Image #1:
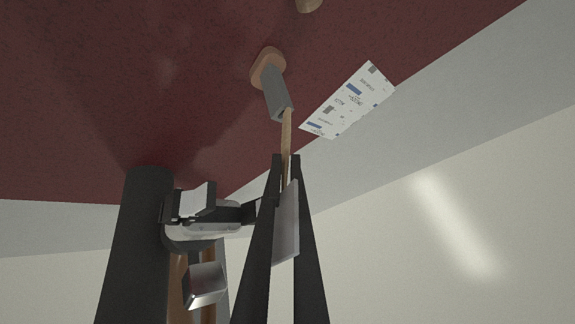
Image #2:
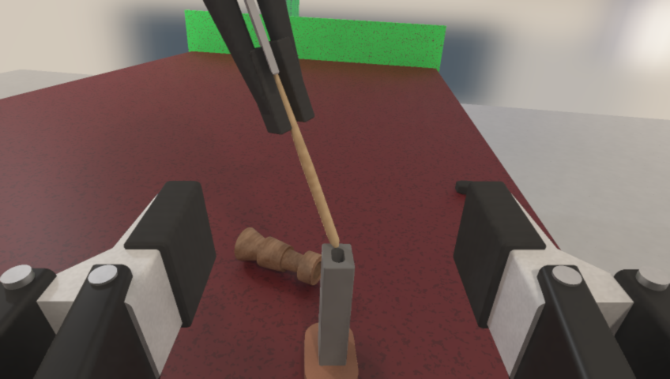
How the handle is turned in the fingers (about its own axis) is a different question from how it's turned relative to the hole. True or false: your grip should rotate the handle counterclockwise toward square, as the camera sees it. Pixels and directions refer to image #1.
True

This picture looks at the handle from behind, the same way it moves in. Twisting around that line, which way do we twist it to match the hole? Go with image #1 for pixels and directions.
Clockwise.

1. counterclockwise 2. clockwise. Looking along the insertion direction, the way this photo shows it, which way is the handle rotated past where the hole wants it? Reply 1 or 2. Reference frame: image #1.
1

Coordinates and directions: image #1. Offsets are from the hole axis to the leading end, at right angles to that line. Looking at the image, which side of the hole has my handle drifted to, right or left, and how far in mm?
Right, 5.5 mm

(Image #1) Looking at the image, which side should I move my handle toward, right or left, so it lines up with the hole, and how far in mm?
Left, 5.5 mm

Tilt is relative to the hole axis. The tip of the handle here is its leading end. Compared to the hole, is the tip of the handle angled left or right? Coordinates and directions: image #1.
Right.

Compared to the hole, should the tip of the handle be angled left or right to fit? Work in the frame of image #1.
Left.

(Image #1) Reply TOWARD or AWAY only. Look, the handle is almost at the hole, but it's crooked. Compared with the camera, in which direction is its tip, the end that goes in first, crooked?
AWAY

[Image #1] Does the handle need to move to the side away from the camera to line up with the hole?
Yes

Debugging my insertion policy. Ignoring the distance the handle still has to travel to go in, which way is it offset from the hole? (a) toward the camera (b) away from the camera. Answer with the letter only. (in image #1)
a

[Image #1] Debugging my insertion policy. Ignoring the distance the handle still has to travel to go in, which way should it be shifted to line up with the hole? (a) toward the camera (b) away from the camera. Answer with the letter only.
b
